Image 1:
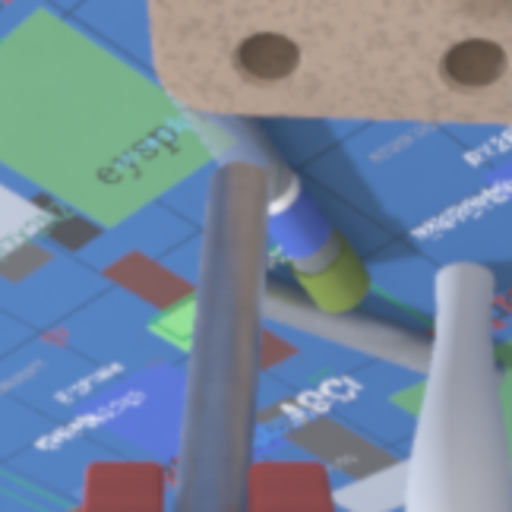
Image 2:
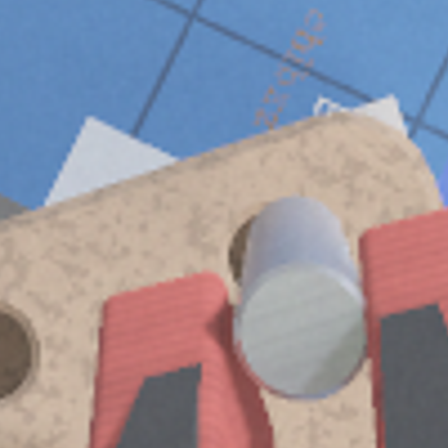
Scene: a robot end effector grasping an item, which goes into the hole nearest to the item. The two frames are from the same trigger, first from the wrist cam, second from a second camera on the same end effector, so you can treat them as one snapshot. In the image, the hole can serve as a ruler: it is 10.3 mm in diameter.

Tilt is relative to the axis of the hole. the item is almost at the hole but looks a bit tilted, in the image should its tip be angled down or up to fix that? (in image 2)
its tip should be angled down.
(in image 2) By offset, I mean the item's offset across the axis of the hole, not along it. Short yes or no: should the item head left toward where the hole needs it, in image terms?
Yes
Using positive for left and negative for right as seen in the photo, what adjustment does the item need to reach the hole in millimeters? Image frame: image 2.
+2 mm
